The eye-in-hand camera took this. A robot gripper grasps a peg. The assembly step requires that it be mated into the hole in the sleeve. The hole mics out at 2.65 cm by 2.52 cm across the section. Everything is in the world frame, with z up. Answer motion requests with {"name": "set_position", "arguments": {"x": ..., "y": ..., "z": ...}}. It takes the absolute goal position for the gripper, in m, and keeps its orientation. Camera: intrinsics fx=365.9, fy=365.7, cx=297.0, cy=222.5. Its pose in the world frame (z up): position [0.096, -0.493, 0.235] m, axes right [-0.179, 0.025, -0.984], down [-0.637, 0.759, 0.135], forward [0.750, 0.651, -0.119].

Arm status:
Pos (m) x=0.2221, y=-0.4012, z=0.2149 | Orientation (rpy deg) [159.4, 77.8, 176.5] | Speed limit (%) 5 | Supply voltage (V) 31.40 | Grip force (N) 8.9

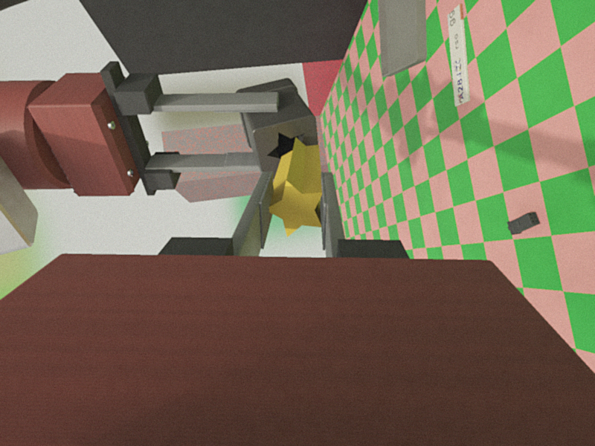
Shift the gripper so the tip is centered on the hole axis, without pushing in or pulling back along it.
{"name": "set_position", "arguments": {"x": 0.2214, "y": -0.4038, "z": 0.2215}}
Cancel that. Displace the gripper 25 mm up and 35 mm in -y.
{"name": "set_position", "arguments": {"x": 0.2221, "y": -0.4362, "z": 0.2399}}
